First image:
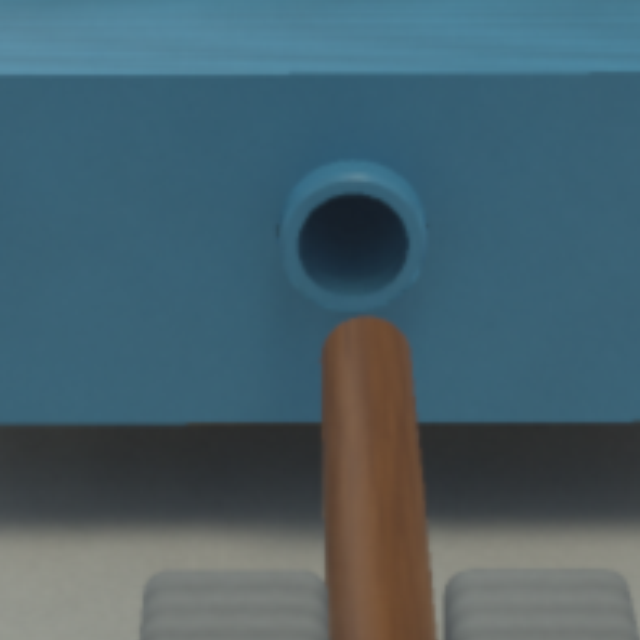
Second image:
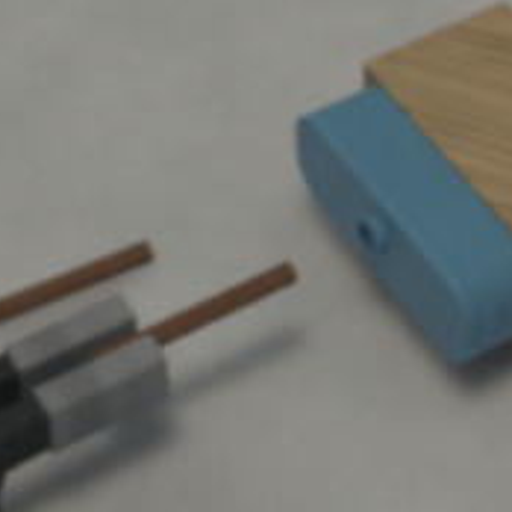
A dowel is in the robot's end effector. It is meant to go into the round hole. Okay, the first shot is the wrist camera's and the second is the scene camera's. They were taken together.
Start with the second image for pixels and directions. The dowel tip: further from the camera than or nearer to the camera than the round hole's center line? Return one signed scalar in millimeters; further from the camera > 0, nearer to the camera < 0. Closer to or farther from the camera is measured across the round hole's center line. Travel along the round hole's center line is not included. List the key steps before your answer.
The second image: leading end at x=291, y=271, round hole at x=367, y=237
The first image: leading end at x=366, y=358, round hole at x=353, y=245
Let g be the gap along the axis, d the offset away from the second image's camera, and s the offset downward in the second image
s ≈ -0.3 mm
In the second image it looks 19.7 mm out along the axis: 0.94 g + 0.34 d = 19.7
In the first image it looks 0.5 mm across the axis (right is positive): -0.67 d + 0.74 s = 0.5
Solving: g = 21.3 mm, d = -1.1 mm
Answer: -1.1
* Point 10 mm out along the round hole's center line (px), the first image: x=356, y=301
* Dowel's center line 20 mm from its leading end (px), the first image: x=374, y=503
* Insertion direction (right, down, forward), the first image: [0.01, -0.50, 0.87]
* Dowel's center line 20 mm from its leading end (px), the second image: x=217, y=307
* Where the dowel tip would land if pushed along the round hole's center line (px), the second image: x=367, y=235
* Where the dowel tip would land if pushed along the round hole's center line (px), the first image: x=358, y=232
